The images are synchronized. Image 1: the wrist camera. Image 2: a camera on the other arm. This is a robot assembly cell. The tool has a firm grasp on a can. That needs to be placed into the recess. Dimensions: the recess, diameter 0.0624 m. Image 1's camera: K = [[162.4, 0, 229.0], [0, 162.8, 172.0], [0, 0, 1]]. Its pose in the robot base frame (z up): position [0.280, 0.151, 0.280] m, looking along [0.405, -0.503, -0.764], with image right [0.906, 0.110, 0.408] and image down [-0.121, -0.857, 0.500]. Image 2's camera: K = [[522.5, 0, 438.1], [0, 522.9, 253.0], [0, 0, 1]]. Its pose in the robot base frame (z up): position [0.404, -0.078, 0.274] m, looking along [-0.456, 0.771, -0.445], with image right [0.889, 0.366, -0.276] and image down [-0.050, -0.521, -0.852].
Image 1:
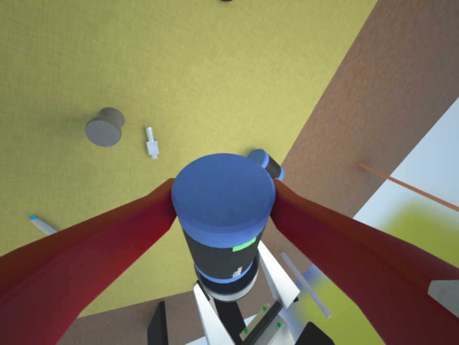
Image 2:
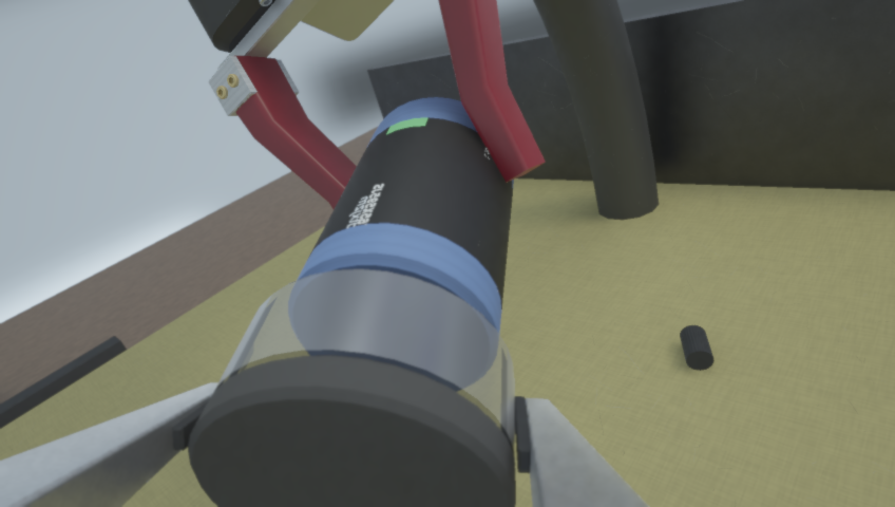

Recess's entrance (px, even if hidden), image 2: (380, 371)
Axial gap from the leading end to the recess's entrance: 13 mm
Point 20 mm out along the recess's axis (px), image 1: (225, 246)

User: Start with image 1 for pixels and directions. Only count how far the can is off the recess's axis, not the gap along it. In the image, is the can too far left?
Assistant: Yes
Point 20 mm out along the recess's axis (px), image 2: (393, 314)
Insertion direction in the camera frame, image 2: [-0.10, 0.61, -0.79]

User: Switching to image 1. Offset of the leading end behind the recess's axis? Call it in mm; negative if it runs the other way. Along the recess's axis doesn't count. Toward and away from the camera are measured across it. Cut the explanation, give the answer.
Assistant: +3
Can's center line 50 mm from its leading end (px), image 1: (223, 219)
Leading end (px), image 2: (389, 340)
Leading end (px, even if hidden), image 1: (223, 247)

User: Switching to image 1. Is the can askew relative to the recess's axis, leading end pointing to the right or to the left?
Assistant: Left

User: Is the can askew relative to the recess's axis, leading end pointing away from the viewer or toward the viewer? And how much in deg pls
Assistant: Away, 1.2 degrees
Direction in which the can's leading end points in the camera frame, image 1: [-0.03, 0.72, 0.69]
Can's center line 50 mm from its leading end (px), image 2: (423, 226)
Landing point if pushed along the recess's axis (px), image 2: (380, 379)
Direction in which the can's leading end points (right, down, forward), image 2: [-0.16, 0.65, -0.75]
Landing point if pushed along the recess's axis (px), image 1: (224, 252)
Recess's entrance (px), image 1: (226, 255)
